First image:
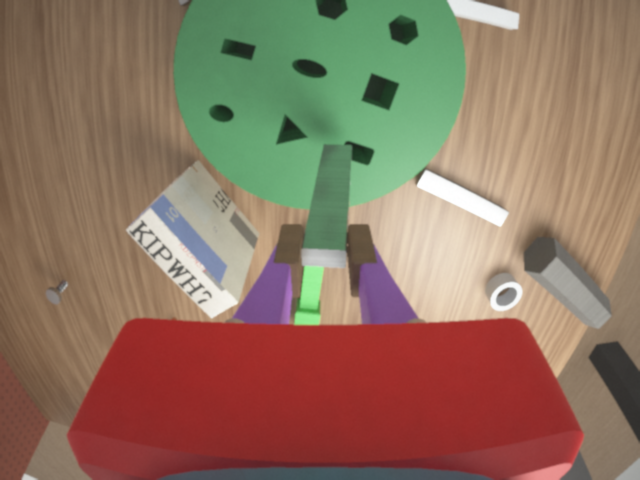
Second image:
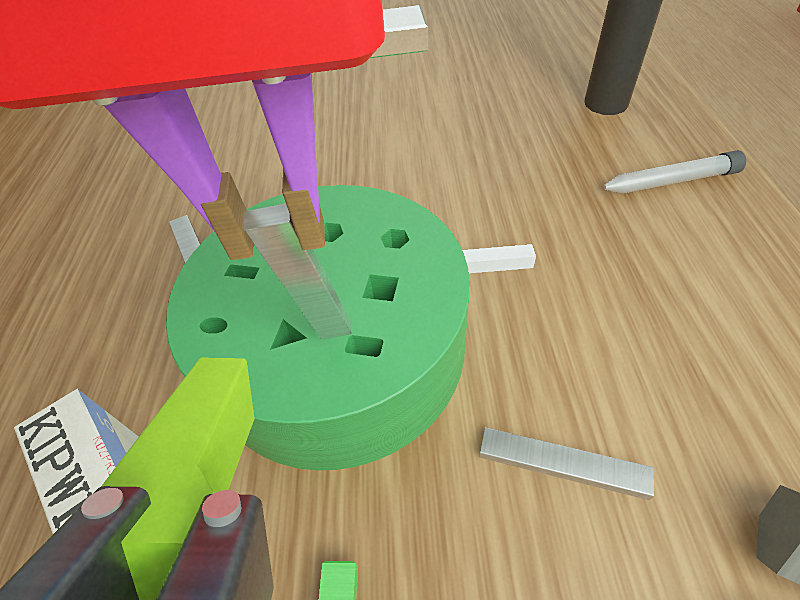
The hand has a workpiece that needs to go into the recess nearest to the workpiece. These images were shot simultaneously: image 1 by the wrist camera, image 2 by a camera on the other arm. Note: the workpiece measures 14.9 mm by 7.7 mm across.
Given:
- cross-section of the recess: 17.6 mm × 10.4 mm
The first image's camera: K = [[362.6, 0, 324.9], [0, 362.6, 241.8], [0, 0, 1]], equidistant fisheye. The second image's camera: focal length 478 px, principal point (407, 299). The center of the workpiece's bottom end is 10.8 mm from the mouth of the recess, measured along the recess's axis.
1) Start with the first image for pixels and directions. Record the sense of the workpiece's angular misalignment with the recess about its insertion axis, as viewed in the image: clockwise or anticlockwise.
anticlockwise
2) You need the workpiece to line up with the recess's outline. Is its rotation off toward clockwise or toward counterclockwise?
It's off toward counterclockwise.
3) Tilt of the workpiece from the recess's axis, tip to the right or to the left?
Right
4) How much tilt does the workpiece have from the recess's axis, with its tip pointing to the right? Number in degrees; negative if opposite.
7
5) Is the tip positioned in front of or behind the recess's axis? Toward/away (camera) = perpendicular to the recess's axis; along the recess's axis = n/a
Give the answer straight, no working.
In front
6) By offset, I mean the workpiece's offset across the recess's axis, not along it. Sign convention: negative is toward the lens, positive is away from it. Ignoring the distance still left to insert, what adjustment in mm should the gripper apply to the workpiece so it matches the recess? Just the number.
7
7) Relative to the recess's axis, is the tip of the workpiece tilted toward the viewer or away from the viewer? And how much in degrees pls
8° toward
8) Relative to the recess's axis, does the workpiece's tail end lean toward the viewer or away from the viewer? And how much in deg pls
8° away
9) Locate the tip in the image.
(337, 151)
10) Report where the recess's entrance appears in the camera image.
(357, 153)
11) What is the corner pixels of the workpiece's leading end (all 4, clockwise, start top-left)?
(323, 144), (351, 145), (351, 158), (323, 157)
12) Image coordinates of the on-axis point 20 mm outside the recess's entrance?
(361, 163)
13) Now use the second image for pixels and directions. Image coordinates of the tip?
(335, 329)
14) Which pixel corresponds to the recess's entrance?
(364, 345)
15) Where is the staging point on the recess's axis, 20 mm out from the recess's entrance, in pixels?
(358, 321)
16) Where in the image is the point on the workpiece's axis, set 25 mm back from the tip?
(320, 305)
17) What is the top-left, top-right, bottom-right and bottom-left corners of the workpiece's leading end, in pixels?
(319, 325), (350, 319), (352, 334), (320, 340)
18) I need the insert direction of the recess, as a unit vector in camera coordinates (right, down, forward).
[0.05, 0.61, 0.79]
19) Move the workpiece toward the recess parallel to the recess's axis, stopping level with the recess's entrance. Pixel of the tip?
(339, 342)
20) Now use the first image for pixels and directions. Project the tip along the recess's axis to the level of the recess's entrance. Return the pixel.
(336, 146)
